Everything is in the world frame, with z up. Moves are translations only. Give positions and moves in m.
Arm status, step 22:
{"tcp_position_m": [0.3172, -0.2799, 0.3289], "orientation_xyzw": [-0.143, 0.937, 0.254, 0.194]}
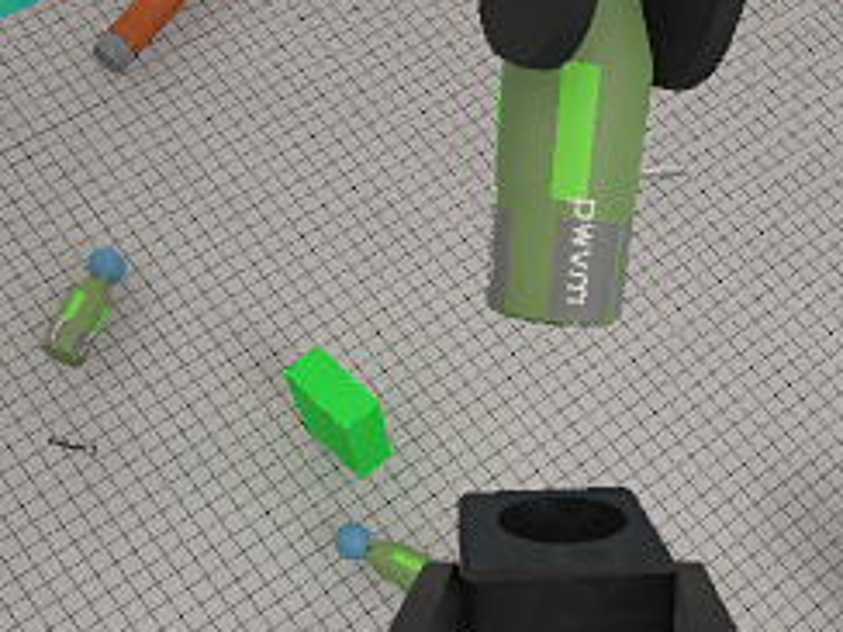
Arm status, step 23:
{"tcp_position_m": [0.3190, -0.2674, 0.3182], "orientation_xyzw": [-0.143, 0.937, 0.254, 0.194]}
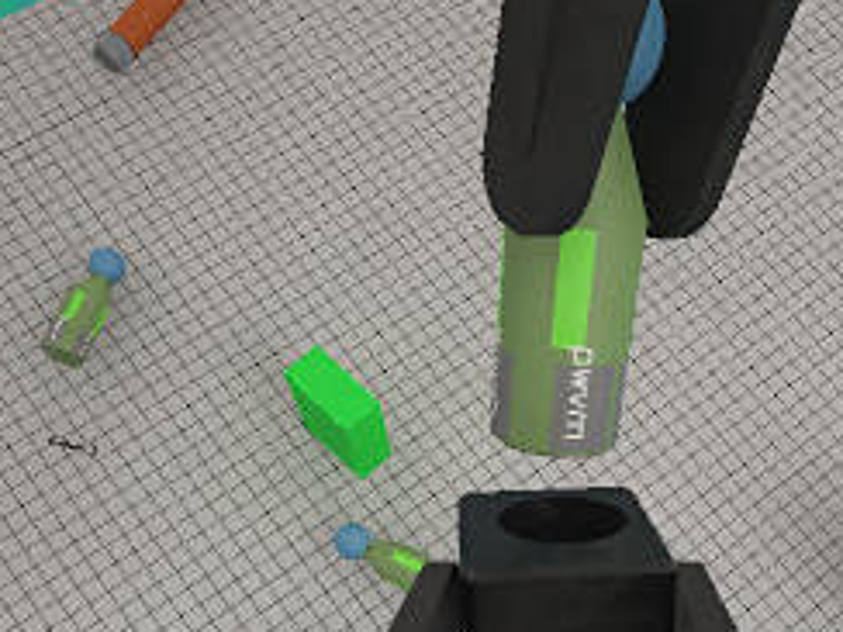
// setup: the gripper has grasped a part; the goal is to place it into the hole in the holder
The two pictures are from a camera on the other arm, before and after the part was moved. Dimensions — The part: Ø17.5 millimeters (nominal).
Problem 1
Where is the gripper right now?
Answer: [0.3190, -0.2674, 0.3182]
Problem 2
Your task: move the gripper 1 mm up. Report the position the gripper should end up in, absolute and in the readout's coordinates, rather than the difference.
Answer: [0.3190, -0.2674, 0.3192]
